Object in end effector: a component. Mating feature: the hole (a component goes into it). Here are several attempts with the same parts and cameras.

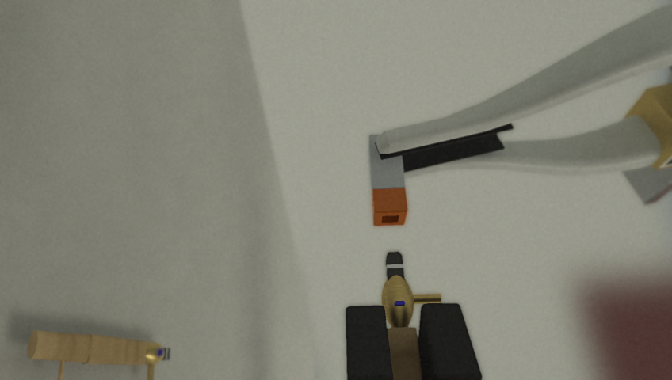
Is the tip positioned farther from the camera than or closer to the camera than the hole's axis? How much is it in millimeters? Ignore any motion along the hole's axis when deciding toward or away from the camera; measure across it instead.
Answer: 0.0 mm
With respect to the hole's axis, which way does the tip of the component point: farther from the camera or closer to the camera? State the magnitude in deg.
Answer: 0°
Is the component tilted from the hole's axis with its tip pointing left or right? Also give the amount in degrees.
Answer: 0°
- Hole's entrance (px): (390, 219)
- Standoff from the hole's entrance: 9.0 mm

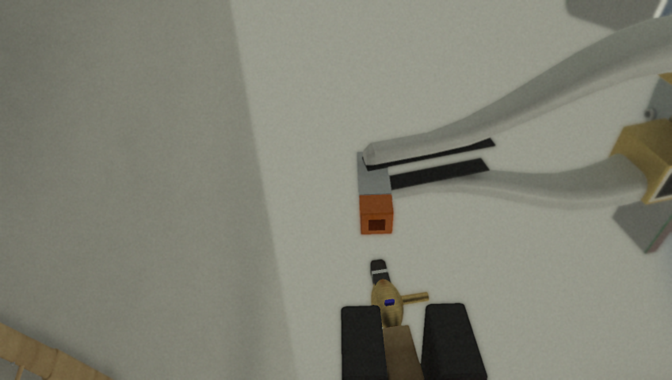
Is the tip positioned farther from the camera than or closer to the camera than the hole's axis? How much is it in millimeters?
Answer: Farther, 6.4 mm
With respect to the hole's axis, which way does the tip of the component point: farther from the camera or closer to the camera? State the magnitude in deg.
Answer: Closer, 3°
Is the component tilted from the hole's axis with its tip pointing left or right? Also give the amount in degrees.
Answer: Left, 8°
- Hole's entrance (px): (376, 225)
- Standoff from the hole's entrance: 6.4 mm

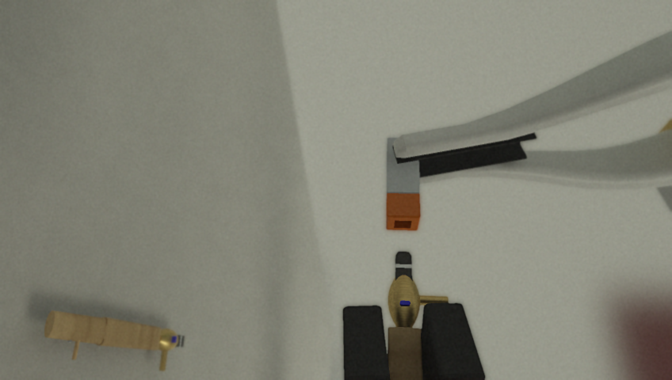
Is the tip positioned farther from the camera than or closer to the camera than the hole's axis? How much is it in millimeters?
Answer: 0.0 mm
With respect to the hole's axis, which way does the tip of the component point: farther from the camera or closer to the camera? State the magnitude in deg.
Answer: 0°
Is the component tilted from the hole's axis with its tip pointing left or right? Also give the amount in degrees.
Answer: 0°
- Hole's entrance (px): (402, 224)
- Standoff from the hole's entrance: 7.6 mm

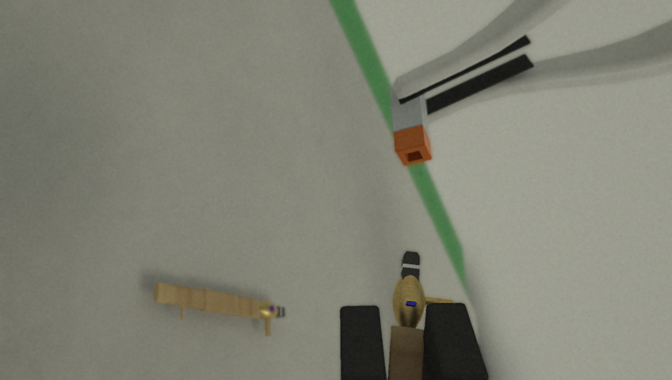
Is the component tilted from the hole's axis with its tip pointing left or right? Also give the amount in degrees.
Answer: Right, 7°
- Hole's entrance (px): (413, 156)
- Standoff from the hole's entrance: 27.7 mm

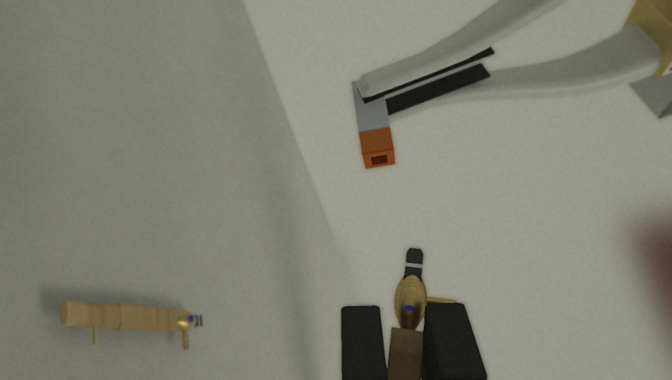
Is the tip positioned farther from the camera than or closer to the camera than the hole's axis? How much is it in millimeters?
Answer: 0.0 mm
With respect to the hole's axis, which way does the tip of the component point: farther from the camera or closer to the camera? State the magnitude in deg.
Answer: Closer, 11°
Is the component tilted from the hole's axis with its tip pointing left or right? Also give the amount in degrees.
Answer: Right, 16°
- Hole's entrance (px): (379, 160)
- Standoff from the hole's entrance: 24.8 mm

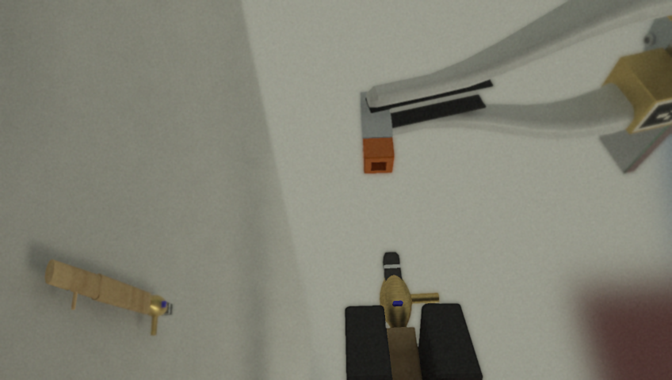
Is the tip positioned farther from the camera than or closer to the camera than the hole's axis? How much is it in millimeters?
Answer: Closer, 0.7 mm
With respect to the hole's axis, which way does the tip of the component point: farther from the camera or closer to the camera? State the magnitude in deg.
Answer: Closer, 1°
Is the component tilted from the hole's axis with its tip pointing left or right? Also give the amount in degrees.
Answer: Left, 1°
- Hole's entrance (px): (378, 166)
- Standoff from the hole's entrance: 25.7 mm
